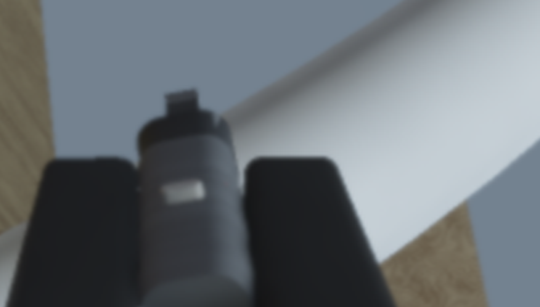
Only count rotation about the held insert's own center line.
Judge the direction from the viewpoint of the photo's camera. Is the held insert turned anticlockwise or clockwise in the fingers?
anticlockwise
